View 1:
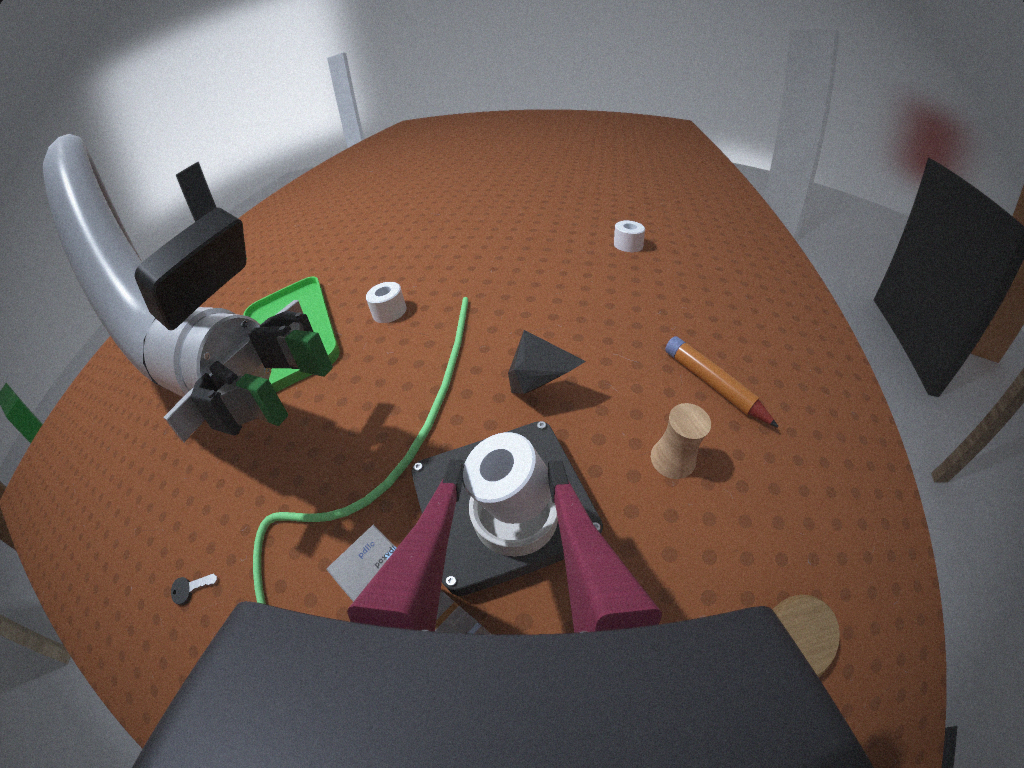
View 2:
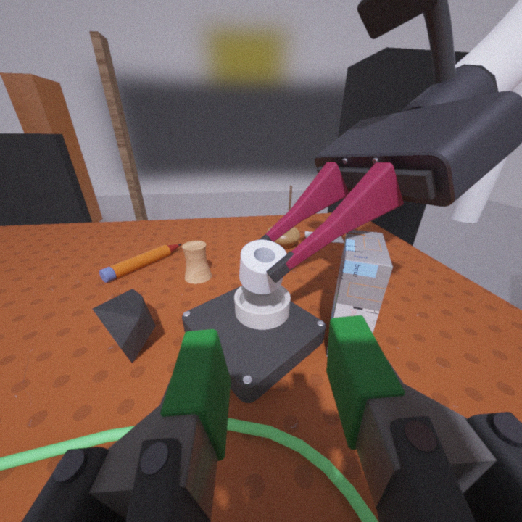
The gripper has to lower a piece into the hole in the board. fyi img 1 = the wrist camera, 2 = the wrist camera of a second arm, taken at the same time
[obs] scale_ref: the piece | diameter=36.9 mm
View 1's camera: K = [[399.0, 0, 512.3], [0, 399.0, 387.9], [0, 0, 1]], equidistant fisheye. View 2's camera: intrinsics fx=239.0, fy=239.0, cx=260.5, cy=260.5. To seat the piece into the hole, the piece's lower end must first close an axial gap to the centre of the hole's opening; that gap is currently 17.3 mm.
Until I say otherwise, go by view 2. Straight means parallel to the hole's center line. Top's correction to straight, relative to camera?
17.8° away from the camera.
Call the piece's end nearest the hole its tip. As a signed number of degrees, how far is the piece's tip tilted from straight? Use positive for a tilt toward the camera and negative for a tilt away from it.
-17.8°
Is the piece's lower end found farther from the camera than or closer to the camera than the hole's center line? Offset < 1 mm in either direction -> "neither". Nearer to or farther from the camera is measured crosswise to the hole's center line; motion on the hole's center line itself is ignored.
farther
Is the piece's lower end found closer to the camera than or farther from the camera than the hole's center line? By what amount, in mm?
3.6 mm farther
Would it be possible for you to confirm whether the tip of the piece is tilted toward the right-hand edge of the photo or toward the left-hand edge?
It is tilted toward the left-hand edge.
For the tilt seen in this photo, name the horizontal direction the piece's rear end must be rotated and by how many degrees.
Left, 6.2°
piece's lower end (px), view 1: x=518, y=490
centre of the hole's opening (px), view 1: x=513, y=504
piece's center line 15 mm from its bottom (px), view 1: x=506, y=476
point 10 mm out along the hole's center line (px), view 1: x=512, y=496
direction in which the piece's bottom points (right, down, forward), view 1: [0.39, 0.63, 0.68]
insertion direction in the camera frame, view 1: [0.07, 0.67, 0.74]
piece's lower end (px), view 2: x=260, y=276
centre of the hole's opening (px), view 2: x=262, y=295
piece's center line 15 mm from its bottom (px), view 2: x=263, y=264
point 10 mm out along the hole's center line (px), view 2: x=262, y=285
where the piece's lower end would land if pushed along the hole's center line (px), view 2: x=260, y=293
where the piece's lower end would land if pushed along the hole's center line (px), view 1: x=520, y=504
